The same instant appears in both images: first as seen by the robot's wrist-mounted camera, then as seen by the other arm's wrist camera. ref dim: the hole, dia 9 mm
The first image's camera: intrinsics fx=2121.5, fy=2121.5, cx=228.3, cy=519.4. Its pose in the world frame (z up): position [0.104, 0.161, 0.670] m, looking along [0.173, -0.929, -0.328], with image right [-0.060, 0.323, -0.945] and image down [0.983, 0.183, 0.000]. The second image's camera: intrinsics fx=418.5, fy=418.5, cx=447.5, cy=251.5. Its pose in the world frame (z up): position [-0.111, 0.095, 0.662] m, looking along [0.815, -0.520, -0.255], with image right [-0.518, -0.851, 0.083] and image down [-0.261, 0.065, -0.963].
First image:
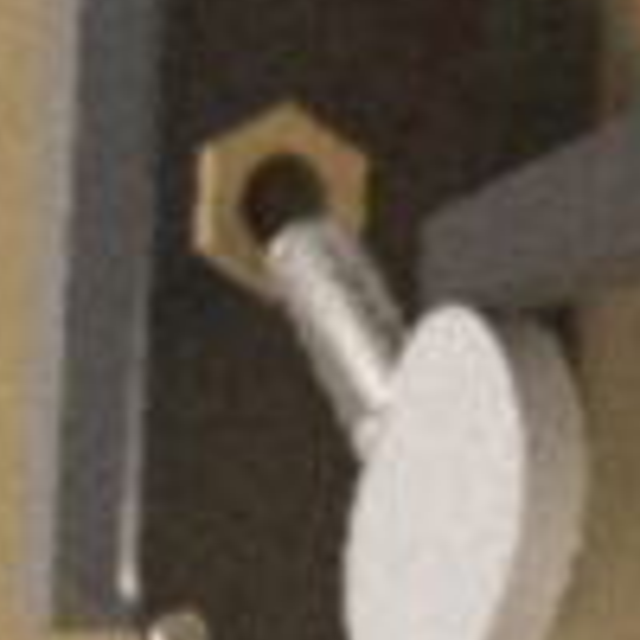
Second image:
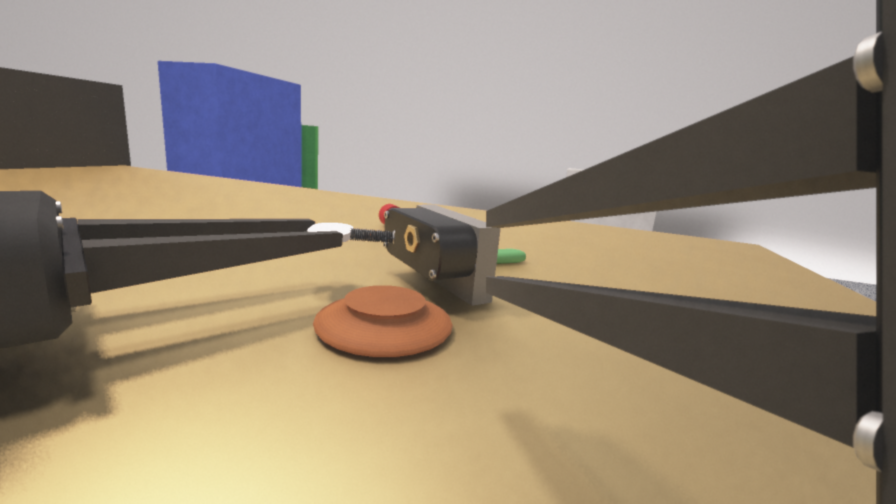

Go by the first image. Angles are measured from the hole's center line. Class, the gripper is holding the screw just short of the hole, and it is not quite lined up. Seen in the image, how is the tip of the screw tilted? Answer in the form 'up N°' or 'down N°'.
up 28°
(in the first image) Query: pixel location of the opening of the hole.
(286,203)
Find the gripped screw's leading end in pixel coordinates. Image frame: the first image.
(313,254)
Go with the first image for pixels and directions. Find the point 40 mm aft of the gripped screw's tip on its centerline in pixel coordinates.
(469,554)
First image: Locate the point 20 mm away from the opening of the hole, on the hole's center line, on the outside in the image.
(372,214)
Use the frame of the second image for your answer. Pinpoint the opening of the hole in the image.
(410,239)
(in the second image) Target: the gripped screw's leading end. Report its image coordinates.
(394,237)
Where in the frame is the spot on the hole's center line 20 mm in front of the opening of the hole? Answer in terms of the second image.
(379,240)
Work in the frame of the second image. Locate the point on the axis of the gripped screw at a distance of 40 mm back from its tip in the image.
(326,232)
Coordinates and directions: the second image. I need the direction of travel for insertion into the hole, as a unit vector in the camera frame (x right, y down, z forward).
[0.85, -0.06, 0.52]
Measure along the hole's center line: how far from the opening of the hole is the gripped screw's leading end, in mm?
9 mm
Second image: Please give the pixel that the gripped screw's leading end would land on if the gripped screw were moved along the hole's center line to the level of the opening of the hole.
(407,236)
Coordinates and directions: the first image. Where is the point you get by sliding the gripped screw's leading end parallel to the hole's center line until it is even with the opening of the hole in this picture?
(278,248)
